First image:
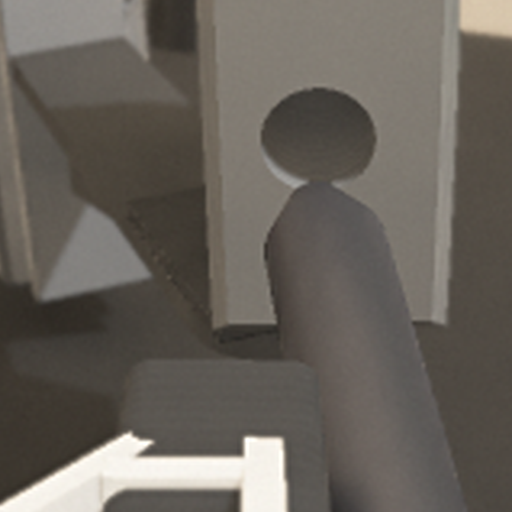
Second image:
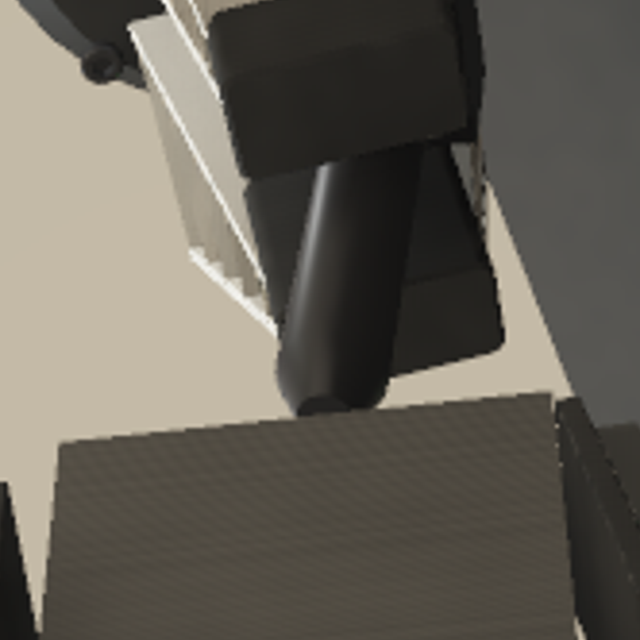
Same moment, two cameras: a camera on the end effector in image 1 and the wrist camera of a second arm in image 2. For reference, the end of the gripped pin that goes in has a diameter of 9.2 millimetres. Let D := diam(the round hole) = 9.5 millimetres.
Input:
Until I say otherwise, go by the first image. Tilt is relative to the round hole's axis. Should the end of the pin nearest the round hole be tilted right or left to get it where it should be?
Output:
right
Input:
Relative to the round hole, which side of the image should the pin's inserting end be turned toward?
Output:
Right
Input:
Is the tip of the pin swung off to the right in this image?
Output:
No.
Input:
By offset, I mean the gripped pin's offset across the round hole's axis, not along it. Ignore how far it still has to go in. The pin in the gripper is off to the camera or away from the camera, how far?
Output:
Away from the camera, 1.4 mm.
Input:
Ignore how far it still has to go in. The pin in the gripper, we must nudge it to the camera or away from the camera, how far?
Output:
To the camera, 1.4 mm.
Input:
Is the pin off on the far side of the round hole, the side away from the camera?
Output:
Yes
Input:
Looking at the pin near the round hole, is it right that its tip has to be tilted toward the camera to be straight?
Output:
No
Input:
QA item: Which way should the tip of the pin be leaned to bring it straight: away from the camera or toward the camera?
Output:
The tip should be leaned 6° away from the camera.
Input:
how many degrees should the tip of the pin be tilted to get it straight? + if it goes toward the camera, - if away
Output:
-6°
